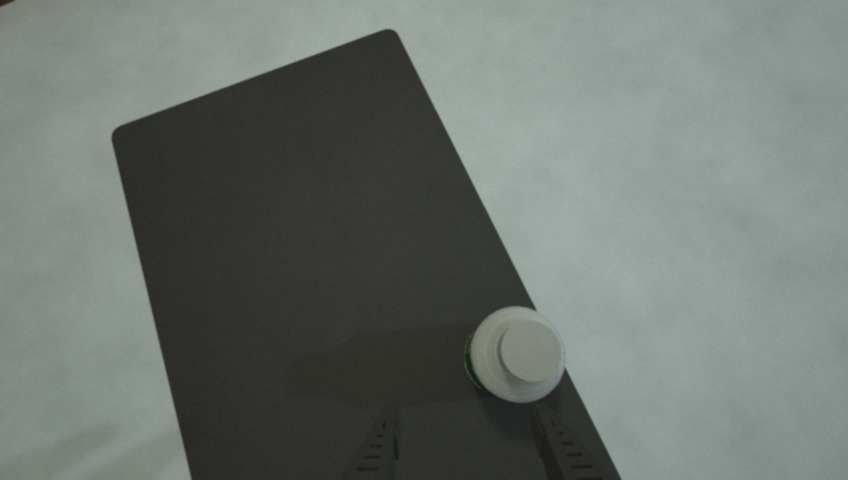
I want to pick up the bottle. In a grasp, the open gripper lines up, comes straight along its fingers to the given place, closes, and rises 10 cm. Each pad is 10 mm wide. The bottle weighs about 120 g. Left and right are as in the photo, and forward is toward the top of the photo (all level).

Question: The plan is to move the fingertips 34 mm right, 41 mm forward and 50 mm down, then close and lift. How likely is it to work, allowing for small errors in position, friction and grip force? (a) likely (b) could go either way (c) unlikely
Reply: b

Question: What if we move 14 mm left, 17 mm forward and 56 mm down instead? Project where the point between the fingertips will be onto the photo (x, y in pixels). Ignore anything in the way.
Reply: [429, 366]

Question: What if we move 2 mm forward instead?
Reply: [465, 408]

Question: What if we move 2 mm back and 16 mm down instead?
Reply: [463, 417]

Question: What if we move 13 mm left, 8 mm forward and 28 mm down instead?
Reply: [430, 388]

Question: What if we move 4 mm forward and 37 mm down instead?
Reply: [459, 396]

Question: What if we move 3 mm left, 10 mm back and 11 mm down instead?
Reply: [457, 441]

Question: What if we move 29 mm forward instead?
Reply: [463, 332]
